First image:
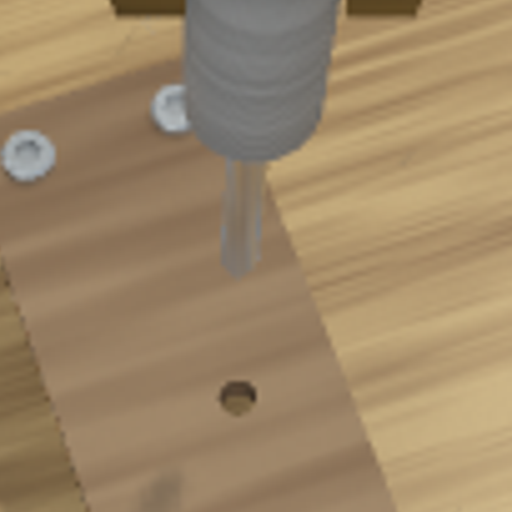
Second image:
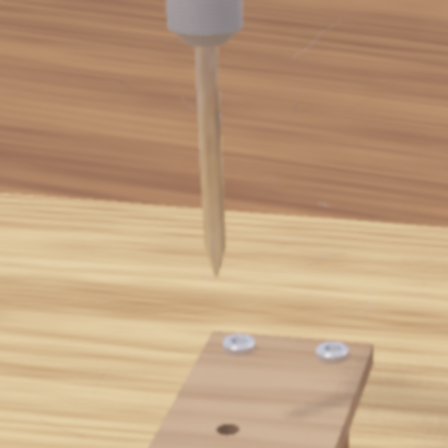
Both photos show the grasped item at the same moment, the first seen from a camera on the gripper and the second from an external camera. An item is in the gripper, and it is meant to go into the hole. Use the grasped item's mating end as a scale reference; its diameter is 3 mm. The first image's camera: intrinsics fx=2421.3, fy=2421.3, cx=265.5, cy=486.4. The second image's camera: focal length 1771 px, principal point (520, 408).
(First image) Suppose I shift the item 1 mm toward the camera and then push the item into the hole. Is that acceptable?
No. Swing the item's upper end 2 degrees left and 4 degrees away from the camera, pivoting on its tip. Then make that move, and push it straight in.

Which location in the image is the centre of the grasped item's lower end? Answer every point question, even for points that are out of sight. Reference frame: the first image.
(237, 277)

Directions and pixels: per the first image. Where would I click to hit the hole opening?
(238, 397)

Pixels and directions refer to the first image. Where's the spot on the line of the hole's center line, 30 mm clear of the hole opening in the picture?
(233, 256)

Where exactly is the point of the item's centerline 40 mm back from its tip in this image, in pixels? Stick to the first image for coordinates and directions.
(256, 58)

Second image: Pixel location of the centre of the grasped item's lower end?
(216, 277)

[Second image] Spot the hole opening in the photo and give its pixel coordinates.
(228, 429)

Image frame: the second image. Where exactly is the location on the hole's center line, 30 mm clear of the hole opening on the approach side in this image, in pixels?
(219, 236)

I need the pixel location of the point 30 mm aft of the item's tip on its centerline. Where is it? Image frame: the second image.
(206, 58)

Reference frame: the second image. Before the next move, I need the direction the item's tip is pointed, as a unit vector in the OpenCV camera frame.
[-0.03, 0.91, 0.42]

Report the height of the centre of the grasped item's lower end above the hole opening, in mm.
24 mm

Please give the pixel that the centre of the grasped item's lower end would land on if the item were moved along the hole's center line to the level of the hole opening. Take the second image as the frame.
(223, 431)

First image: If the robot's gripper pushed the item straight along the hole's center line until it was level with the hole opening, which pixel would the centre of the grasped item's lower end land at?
(240, 389)
